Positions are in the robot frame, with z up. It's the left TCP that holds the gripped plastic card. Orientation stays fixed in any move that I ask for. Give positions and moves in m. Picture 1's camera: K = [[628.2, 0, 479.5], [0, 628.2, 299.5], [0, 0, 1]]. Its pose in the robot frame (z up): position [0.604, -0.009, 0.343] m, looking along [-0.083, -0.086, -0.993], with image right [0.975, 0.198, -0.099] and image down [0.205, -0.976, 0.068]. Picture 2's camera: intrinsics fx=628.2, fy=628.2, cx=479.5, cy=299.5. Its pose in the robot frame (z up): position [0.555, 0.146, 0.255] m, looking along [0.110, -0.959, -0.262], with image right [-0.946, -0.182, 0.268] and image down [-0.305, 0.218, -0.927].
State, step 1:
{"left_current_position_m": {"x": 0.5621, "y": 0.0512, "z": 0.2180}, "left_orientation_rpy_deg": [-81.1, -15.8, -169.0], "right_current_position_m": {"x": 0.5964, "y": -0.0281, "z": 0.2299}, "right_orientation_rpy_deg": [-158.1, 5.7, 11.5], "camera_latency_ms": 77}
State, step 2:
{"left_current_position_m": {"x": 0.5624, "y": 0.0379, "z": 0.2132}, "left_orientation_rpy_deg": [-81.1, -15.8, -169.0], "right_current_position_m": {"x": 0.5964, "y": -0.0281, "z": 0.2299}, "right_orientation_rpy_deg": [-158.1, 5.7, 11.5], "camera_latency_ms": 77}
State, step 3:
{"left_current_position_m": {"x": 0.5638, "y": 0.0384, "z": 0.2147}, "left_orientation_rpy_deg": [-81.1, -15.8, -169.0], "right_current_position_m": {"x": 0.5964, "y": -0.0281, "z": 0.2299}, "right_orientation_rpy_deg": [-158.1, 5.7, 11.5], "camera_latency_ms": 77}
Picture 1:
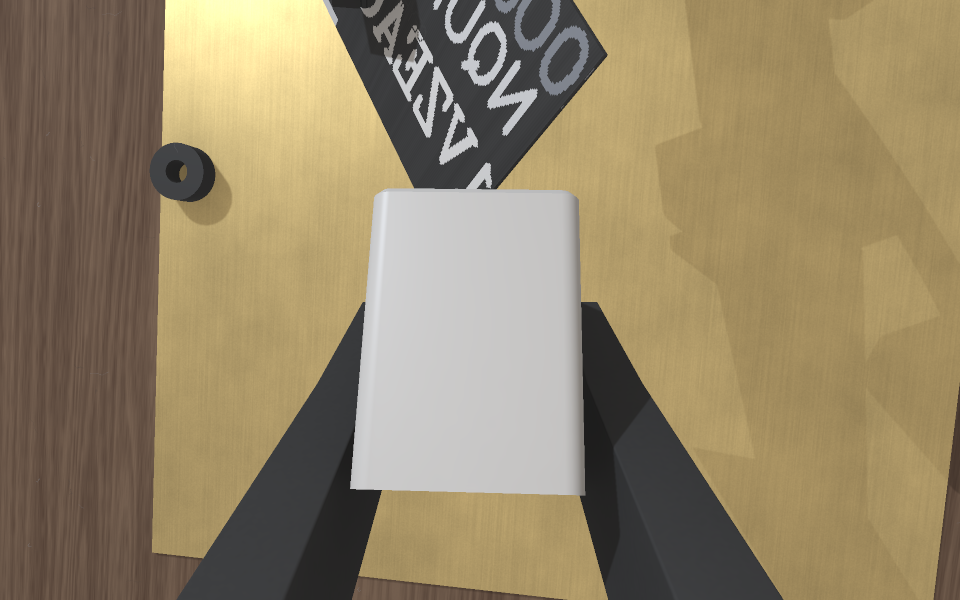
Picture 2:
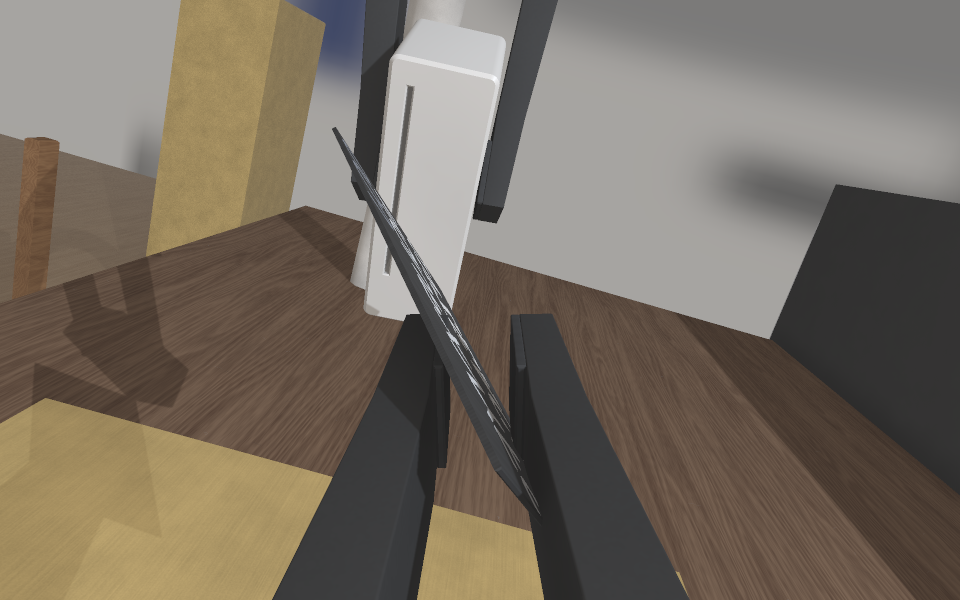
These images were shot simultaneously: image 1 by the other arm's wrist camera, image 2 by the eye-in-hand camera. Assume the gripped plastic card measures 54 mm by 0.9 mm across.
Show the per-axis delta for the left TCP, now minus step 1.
{"x": 0.0017, "y": -0.0128, "z": -0.0033}
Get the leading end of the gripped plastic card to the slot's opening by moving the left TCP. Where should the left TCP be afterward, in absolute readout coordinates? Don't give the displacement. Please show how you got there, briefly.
Now at {"x": 0.5638, "y": 0.0384, "z": 0.2147}
Move by {"x": 0.0062, "y": -0.0182, "z": 0.0043}
x: 0.5638 + 0.0062 = 0.5700
y: 0.0384 - 0.0182 = 0.0202
z: 0.2147 + 0.0043 = 0.2190
Answer: {"x": 0.5700, "y": 0.0202, "z": 0.2190}
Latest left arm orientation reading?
[-81.1, -15.8, -169.0]
